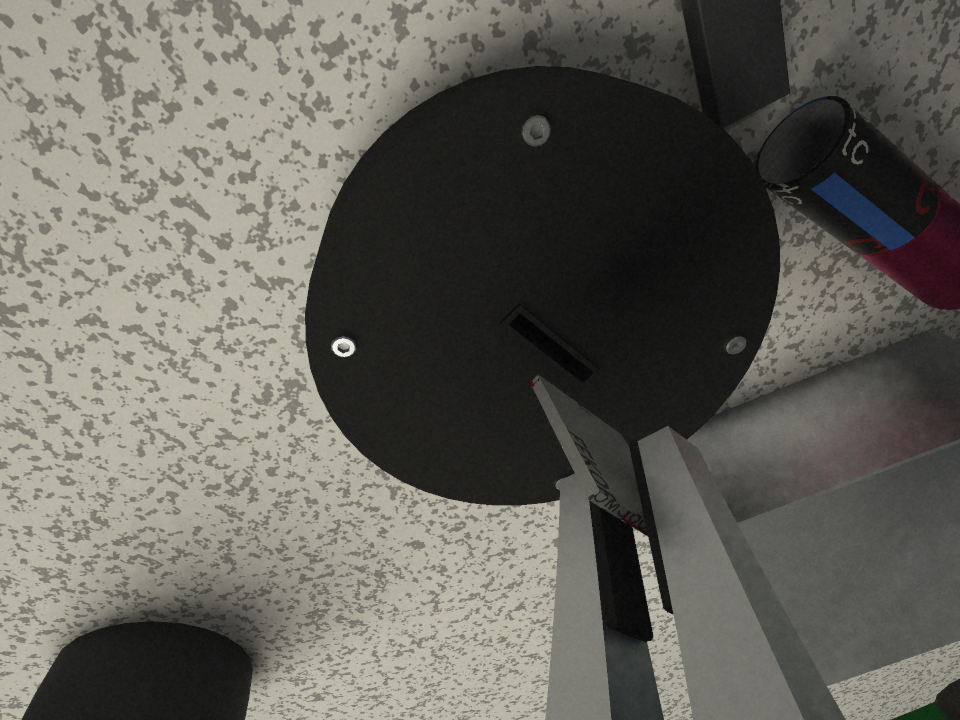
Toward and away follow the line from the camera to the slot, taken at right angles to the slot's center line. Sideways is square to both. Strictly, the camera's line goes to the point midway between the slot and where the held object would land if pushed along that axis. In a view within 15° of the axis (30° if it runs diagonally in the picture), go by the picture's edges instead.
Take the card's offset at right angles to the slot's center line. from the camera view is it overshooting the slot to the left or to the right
to the left
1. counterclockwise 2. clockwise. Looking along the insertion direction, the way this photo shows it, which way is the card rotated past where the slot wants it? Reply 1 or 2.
1
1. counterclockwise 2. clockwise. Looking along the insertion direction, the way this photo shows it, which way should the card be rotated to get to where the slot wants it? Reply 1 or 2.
2
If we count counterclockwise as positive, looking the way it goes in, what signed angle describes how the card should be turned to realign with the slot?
-2°
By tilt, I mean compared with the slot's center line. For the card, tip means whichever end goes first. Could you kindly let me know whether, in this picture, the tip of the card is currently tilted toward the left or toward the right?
The tip is tilted toward the left.
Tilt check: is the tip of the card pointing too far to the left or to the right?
left
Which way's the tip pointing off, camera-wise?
Away from the camera.
